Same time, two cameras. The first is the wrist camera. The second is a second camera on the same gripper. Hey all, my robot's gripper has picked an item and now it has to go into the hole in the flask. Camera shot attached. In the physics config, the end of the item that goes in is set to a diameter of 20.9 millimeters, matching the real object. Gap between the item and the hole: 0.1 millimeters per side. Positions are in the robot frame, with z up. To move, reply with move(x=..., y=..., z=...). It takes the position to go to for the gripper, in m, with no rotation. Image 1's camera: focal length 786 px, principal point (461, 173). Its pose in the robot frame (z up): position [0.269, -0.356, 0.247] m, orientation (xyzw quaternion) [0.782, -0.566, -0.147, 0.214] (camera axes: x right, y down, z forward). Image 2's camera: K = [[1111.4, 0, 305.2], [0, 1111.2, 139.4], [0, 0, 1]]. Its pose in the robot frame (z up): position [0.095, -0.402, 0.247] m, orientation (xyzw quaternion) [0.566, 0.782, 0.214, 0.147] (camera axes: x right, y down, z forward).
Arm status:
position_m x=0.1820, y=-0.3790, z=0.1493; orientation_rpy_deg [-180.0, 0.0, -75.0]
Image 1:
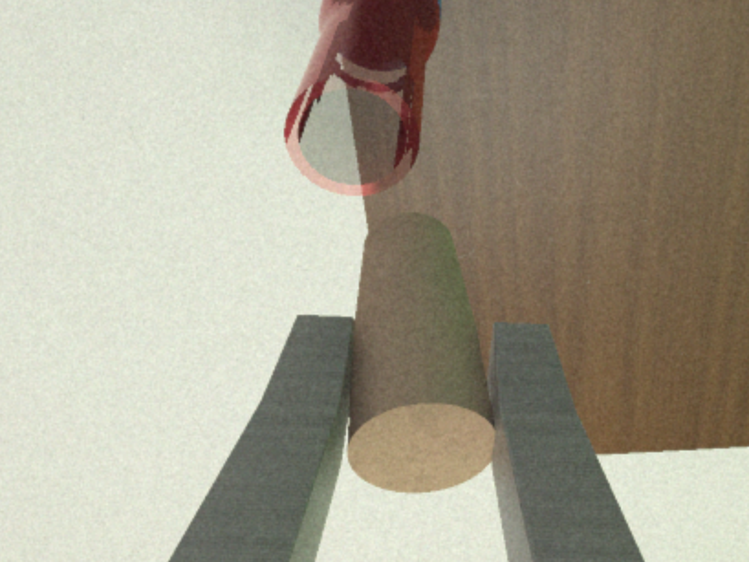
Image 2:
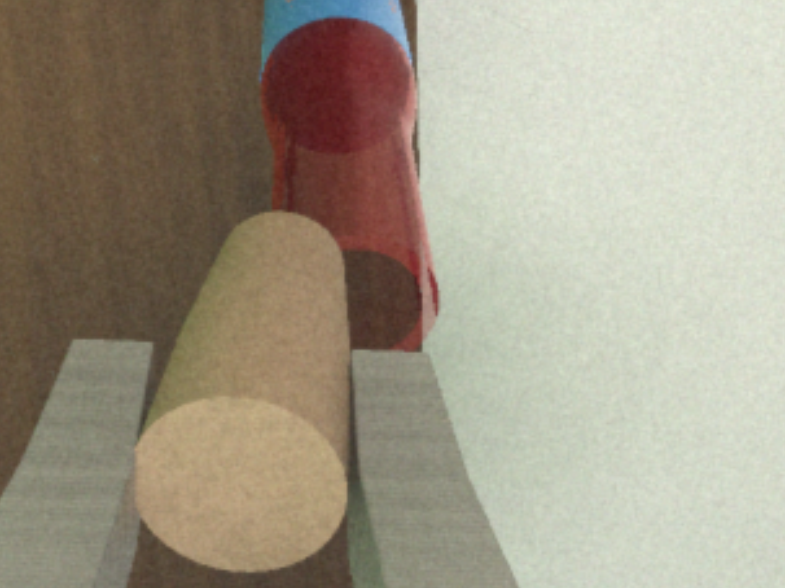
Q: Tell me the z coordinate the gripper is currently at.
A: 0.1493
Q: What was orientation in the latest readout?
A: [-180.0, 0.0, -75.0]
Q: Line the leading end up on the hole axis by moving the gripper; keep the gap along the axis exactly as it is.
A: move(x=0.1945, y=-0.3632, z=0.1493)
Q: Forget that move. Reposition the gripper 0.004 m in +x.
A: move(x=0.1860, y=-0.3790, z=0.1493)
